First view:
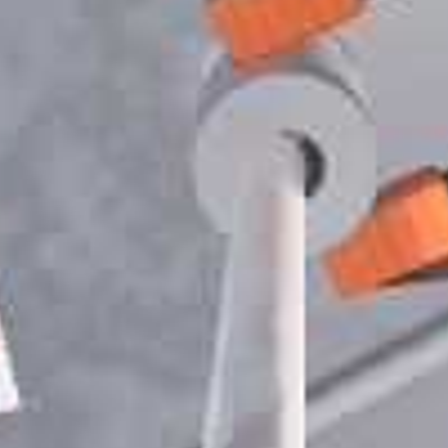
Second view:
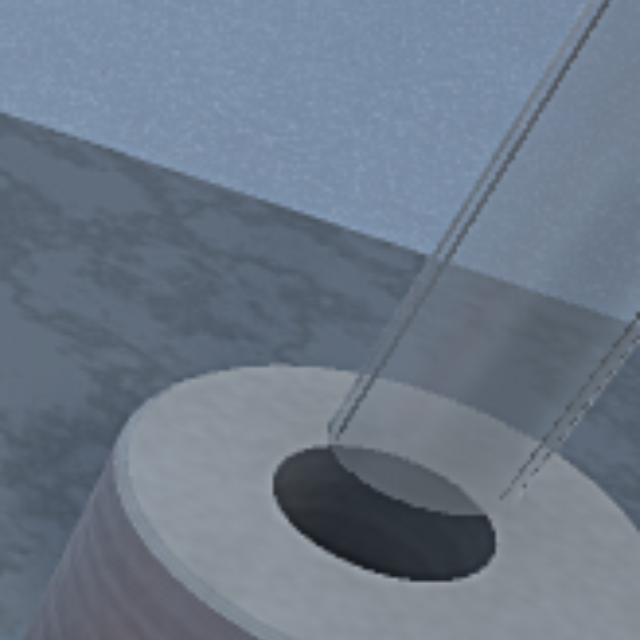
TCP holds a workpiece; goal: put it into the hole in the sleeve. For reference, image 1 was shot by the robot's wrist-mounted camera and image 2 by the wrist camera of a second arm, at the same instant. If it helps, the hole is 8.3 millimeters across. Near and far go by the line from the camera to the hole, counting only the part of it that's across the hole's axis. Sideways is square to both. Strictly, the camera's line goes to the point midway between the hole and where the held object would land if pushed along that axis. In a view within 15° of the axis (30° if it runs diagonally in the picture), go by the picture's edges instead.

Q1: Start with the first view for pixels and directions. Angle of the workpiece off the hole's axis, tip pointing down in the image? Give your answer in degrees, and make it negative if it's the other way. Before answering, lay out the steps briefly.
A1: Tip at (272, 166)
50 mm back along its center line: (265, 278)
If it were straight, that would be at (280, 284)
The difference has a component of 5.5 px up in the image
At about 10.87 px/mm, that's 5.5 / 10.87 = 0.5 mm
Its rear end leans asin(0.5 / 50) = 1° that way, so its tip points down in the image
So: +1

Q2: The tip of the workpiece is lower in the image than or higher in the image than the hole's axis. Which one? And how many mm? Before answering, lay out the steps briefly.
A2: Tip at (272, 166), hole at (287, 168)
Gap along the axis ≈ 1.8 mm
Pushed straight in, it lands at (272, 162)
Its miss has a component of 6.1 px up in the image
Scale that way ≈ 9.08 px/mm
Offset = 6.1 / 9.08 = 0.7 mm
So: Higher, 0.7 mm

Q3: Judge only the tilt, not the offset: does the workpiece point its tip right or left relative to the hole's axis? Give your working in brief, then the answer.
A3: Tip at (272, 166)
50 mm back along its center line: (265, 278)
If it were straight, that would be at (280, 284)
The difference has a component of 15.8 px left
At about 11.2 px/mm, that's 15.8 / 11.2 = 1.4 mm
Its rear end leans asin(1.4 / 50) = 2° that way, so its tip points right
So: Right
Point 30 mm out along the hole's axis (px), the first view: (293, 233)
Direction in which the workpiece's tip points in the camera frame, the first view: [0.03, -0.32, 0.95]
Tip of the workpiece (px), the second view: (422, 457)
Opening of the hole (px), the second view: (382, 510)
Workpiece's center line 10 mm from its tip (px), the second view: (573, 236)
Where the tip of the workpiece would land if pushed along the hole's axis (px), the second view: (399, 491)

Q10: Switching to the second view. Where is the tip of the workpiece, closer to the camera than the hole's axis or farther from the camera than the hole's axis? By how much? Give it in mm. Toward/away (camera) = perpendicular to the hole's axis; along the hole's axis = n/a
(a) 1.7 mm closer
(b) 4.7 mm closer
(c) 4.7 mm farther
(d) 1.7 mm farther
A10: d

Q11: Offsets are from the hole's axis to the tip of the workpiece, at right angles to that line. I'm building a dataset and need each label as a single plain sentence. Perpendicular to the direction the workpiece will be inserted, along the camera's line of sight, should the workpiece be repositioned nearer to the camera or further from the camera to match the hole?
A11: It should be repositioned nearer to the camera.
